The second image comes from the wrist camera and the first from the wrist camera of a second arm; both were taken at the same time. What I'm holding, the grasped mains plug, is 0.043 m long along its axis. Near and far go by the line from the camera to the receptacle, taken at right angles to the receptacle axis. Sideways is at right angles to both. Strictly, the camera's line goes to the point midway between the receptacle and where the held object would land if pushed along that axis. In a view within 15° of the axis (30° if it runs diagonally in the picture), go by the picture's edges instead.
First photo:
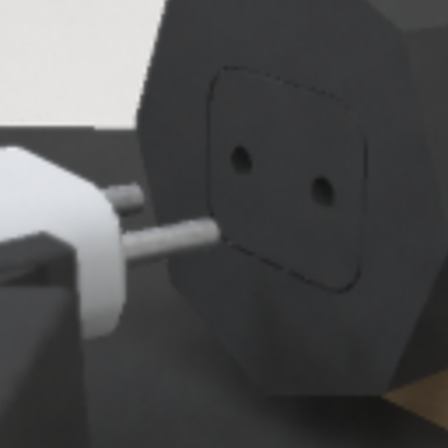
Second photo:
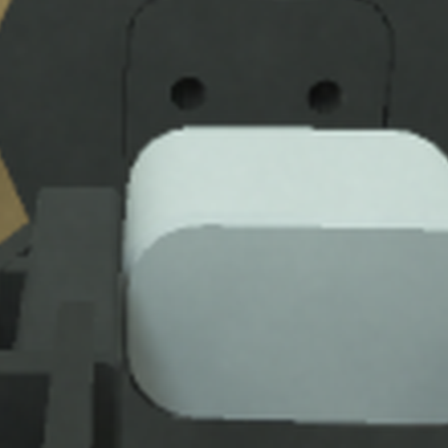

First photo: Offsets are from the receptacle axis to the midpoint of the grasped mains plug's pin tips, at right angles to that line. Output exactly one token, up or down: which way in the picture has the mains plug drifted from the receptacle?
down
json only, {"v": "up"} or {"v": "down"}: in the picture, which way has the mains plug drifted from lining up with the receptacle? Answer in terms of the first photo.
{"v": "down"}
